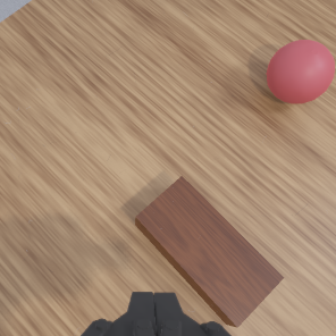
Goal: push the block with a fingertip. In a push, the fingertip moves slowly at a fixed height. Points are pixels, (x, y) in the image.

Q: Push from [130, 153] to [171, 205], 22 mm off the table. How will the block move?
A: It slides along with almost no turn.
